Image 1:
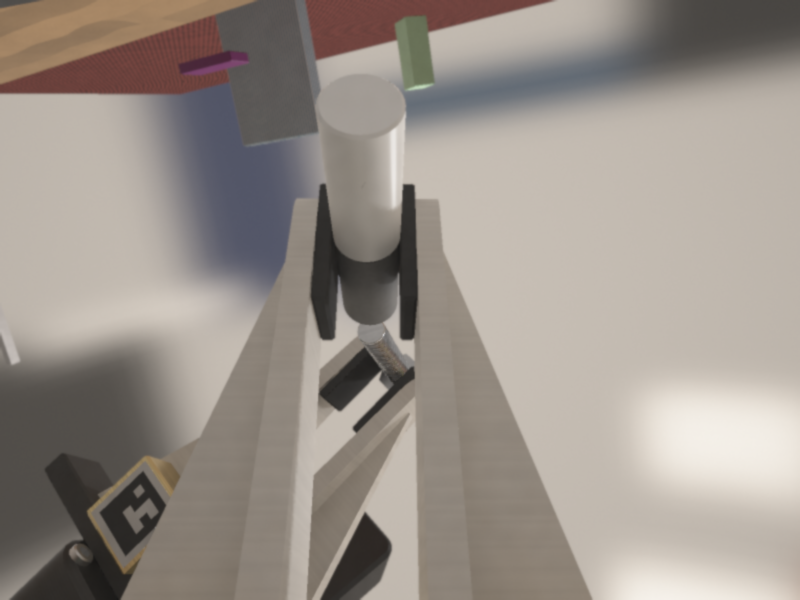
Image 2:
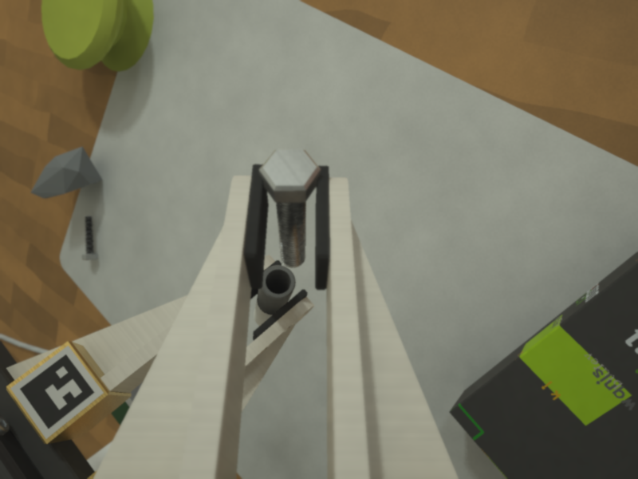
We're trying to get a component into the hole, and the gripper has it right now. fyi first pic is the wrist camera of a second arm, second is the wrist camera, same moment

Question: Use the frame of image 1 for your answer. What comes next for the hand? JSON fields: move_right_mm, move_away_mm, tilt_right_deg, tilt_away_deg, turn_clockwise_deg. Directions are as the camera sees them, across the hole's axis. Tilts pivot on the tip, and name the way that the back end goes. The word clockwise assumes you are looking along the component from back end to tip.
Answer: {"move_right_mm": 0.2, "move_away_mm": -2.3, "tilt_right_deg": -13, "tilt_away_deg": -1, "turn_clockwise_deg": 0}
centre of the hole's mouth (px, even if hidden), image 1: [370, 301]
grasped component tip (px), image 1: [370, 330]
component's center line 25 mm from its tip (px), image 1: [397, 369]
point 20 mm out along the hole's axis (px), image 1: [372, 346]
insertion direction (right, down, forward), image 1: [0.02, -0.47, -0.88]
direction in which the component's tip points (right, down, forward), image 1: [-0.21, -0.44, -0.87]
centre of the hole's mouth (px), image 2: [278, 281]
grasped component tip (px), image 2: [293, 257]
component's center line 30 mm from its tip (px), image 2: [290, 175]
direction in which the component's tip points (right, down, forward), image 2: [-0.03, 0.54, 0.84]
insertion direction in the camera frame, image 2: [-0.17, 0.37, 0.91]
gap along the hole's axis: 17.0 mm
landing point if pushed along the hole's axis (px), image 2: [285, 277]
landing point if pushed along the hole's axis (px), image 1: [368, 290]
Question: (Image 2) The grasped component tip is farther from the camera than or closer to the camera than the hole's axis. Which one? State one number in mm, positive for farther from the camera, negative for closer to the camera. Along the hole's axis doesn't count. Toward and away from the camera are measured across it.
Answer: 1.8
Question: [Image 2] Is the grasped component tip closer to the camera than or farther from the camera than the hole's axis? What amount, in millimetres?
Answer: farther, 1.8 mm
